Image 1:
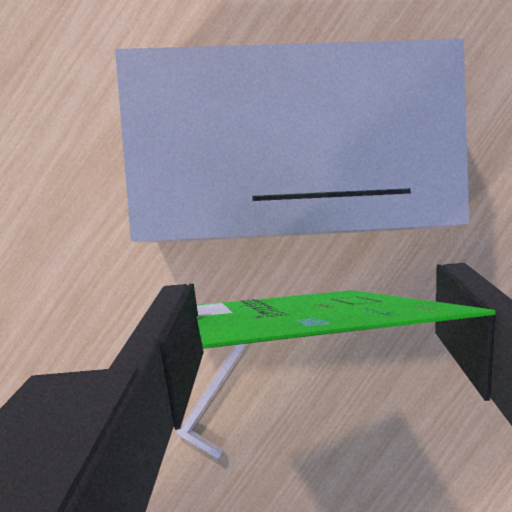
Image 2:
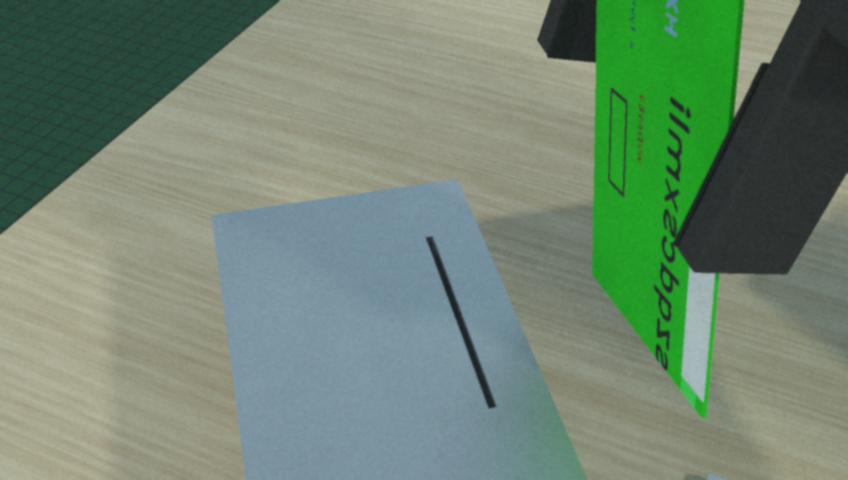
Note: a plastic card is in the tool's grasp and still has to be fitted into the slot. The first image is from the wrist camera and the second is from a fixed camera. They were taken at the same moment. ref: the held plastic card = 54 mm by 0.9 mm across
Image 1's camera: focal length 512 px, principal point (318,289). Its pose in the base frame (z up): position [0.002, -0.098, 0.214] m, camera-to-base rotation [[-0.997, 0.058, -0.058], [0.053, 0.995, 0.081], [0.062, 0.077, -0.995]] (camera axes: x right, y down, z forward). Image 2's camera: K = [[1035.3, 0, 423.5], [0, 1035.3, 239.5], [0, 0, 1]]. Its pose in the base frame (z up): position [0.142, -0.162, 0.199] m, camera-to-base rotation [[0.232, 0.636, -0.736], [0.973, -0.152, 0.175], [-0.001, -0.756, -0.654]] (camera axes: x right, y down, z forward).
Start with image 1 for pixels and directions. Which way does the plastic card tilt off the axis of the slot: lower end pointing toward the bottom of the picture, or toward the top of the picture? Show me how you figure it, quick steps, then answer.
Lower end at (276,298)
50 mm back along its center line: (311,310)
If it were straight, that would be at (271,318)
The difference has a component of 6.5 px toward the top of the picture
At about 4.11 px/mm, that's 6.5 / 4.11 = 1.6 mm
Its rear end leans asin(1.6 / 50) = 2° that way, so its lower end points toward the bottom of the picture
Final answer: down
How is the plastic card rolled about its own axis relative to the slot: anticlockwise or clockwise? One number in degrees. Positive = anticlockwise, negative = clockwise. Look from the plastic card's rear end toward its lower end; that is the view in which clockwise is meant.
+1
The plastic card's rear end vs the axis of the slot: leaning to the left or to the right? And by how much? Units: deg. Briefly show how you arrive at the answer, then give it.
Lower end at (276,298)
50 mm back along its center line: (311,310)
If it were straight, that would be at (271,318)
The difference has a component of 39.8 px to the right
At about 4.14 px/mm, that's 39.8 / 4.14 = 9.6 mm
Its rear end leans asin(9.6 / 50) = 11° that way, so its lower end points to the left
Final answer: 11° right
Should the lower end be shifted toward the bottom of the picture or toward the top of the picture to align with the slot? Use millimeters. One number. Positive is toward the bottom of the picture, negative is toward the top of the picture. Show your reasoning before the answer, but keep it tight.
Lower end at (276,298), slot at (332,194)
Gap along the axis ≈ 5.3 mm
Pushed straight in, it lands at (276,297)
Its miss has a component of 102.6 px toward the bottom of the picture
Scale that way ≈ 2.9 px/mm
Offset = 102.6 / 2.9 = 35.4 mm
Final answer: -35.4
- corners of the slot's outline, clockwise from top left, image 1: (254,195), (409,188), (409,193), (254,200)
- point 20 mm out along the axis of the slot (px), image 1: (338,187)
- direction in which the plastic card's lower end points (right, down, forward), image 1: [-0.25, -0.04, 0.97]
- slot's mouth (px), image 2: (458,313)
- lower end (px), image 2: (643,339)
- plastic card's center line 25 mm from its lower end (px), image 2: (648,236)
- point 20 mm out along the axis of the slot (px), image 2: (460,246)
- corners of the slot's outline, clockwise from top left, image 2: (426,238), (433,236), (496,404), (487,405)
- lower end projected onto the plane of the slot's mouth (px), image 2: (639,356)
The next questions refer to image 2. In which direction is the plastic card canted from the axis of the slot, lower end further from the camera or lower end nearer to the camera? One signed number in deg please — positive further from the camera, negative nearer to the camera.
-10
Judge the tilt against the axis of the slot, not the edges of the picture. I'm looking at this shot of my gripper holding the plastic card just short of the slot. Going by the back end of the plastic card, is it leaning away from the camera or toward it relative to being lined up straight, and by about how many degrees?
Away from the camera, 10°
